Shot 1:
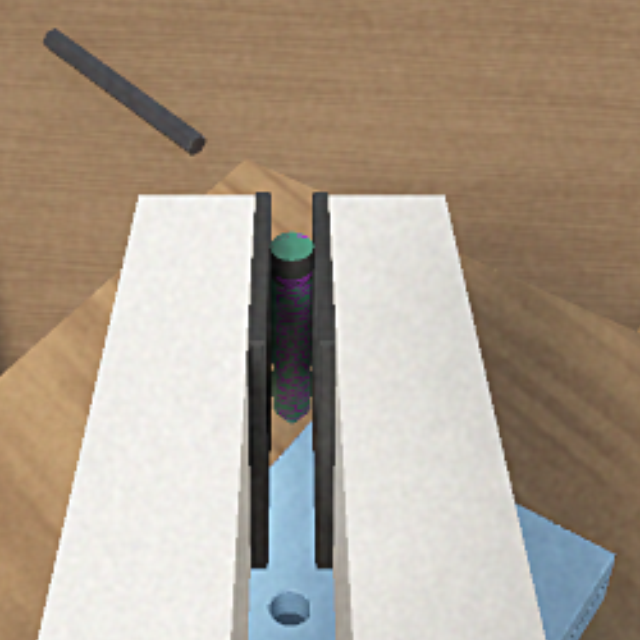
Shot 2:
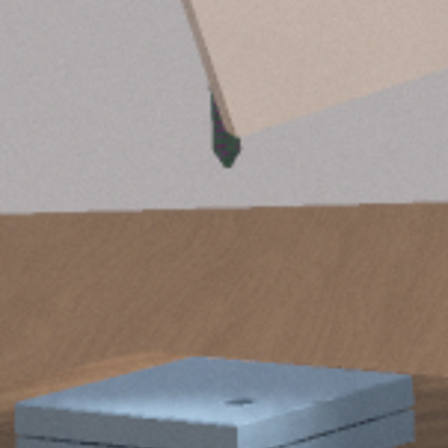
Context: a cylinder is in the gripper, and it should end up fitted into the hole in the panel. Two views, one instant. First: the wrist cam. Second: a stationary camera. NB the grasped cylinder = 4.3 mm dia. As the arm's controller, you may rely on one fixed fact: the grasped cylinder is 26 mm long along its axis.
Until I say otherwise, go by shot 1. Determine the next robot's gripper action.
It's lined up and straight, so slide it straight in.
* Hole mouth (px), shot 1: (290, 607)
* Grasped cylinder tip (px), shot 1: (291, 420)
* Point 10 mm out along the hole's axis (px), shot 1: (290, 561)
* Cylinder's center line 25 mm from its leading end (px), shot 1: (291, 256)
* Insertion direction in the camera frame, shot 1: [-0.01, 0.72, 0.69]
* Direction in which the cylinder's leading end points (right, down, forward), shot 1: [0.00, 0.73, 0.68]
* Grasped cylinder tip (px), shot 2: (227, 167)
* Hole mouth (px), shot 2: (237, 401)
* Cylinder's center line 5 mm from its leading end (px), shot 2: (226, 135)
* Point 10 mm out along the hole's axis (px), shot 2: (235, 338)
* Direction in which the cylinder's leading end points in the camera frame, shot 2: [0.06, 0.98, 0.16]
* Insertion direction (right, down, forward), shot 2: [0.05, 0.99, 0.16]
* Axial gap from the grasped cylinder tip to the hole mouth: 36.8 mm
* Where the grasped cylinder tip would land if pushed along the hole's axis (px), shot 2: (237, 401)
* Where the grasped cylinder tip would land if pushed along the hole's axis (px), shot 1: (289, 606)
